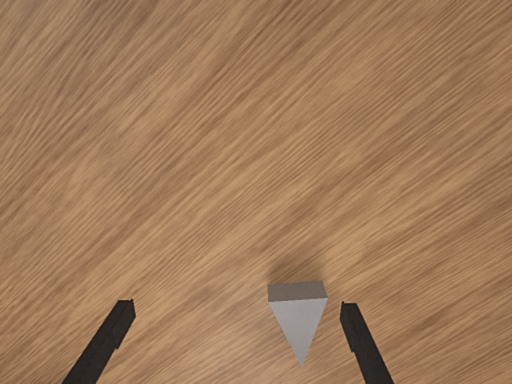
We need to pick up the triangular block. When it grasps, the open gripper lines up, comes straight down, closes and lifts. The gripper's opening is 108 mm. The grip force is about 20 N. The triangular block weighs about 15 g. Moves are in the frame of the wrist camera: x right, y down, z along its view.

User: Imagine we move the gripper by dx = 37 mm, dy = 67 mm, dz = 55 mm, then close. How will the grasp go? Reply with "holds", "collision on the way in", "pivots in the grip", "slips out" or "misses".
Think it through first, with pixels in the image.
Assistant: Open fingertips: (219, 368) and (368, 370)
Their height above the table: 8 mm
Way in: clear.
Between the pads: nothing. They close 7 mm to the side of it.
Answer: misses
